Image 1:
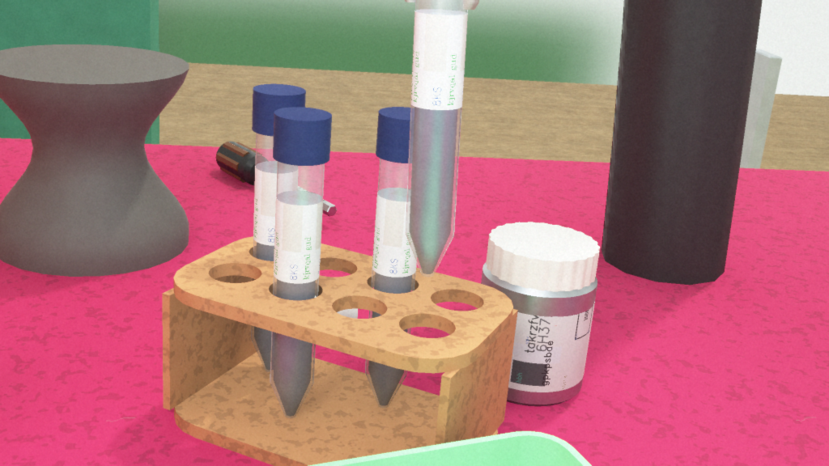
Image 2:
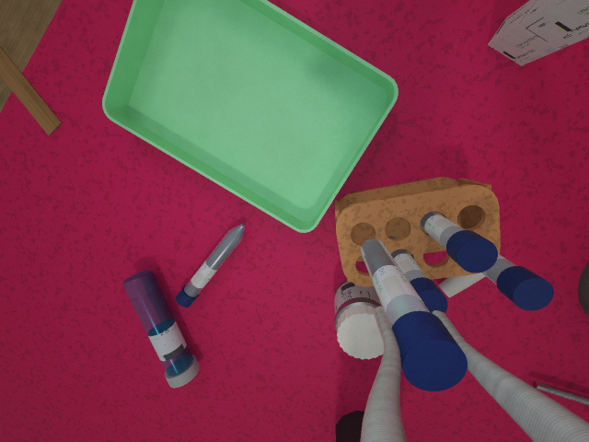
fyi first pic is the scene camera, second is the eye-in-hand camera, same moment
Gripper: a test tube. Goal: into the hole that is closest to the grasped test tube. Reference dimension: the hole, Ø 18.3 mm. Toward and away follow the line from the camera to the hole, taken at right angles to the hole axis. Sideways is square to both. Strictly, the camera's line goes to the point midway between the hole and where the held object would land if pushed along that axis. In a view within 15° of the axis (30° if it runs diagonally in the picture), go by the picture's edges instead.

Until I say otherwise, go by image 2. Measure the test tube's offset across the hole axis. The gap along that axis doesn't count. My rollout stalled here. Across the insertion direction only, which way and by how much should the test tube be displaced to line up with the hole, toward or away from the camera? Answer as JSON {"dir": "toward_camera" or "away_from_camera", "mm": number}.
{"dir": "toward_camera", "mm": 1.4}

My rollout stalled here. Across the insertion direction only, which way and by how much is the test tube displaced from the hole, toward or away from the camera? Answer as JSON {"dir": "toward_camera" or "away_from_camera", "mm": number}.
{"dir": "away_from_camera", "mm": 1.4}

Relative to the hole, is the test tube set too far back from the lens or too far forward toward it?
Too far back from the lens, 1.4 mm.

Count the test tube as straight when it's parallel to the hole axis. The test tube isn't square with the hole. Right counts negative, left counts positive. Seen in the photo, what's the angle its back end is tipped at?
-2°

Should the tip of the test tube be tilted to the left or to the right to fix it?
The tip should be tilted to the right.

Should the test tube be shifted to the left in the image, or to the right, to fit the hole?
It should be shifted to the left.

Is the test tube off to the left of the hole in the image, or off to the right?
It's off to the right.

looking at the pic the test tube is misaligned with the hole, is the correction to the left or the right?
to the left
